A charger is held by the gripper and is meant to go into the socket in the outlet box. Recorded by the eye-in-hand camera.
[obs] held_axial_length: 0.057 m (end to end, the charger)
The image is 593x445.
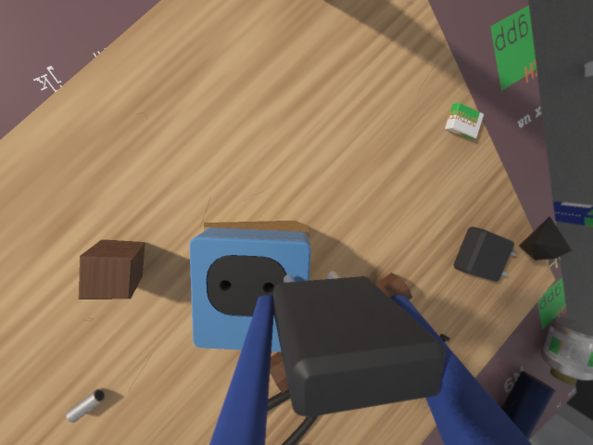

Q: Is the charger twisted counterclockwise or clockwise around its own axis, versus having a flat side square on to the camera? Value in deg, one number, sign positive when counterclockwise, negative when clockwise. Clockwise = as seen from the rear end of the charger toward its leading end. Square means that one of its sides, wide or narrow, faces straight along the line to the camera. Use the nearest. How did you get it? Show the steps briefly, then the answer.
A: Across its leading end, its midline runs from (283, 279) to (336, 275)
Square to the camera, that would run from (287, 291) to (333, 262)
So it's rolled about 30° clockwise
Answer: -30

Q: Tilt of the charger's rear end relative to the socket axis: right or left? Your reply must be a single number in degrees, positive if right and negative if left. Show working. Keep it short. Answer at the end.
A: Leading end at (310, 277)
50 mm back along its center line: (362, 363)
If it were straight, that would be at (323, 364)
The difference has a component of 39.8 px right
At about 4.24 px/mm, that's 39.8 / 4.24 = 9.4 mm
Its rear end leans asin(9.4 / 50) = 11° that way, so its leading end points left
Answer: +11

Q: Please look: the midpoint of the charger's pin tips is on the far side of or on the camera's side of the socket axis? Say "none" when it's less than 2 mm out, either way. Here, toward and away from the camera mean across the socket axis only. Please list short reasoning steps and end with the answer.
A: Leading end at (310, 277), socket at (247, 287)
Gap along the axis ≈ 2.3 mm
Pushed straight in, it lands at (310, 274)
Its miss has a component of 21.0 px towards the camera
Scale that way ≈ 2.15 px/mm
Offset = 21.0 / 2.15 = 9.8 mm
Answer: camera's side

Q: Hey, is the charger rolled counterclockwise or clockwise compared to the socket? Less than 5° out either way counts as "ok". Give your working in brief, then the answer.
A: Across its leading end, its midline runs from (283, 279) to (336, 275)
Matched to the socket, that would run from (283, 277) to (336, 276)
So it's rolled about 3° counterclockwise
Answer: ok

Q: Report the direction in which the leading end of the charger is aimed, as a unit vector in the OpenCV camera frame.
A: [-0.17, -0.20, 0.96]

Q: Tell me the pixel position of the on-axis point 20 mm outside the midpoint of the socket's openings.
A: (237, 311)

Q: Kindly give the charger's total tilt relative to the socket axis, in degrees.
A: 11
